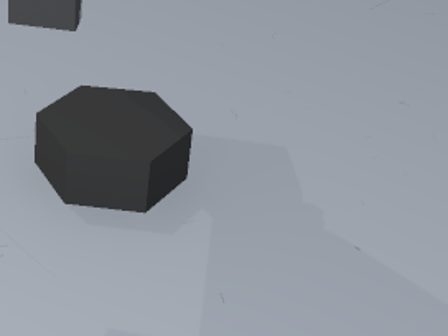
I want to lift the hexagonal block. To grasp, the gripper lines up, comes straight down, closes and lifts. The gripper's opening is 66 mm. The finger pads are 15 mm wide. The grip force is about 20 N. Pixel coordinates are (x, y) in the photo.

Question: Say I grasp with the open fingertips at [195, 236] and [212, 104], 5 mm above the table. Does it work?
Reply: No.
